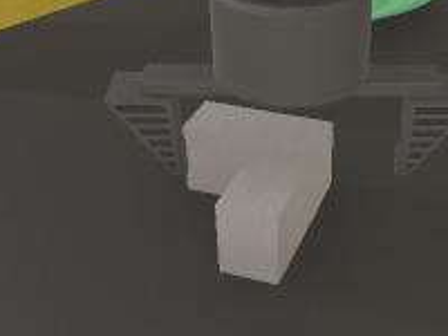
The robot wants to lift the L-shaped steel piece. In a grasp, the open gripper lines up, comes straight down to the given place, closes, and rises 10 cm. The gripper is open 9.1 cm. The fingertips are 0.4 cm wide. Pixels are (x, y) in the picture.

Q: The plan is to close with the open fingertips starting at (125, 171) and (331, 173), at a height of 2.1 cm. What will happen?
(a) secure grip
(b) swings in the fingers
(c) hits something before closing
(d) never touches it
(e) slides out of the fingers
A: a
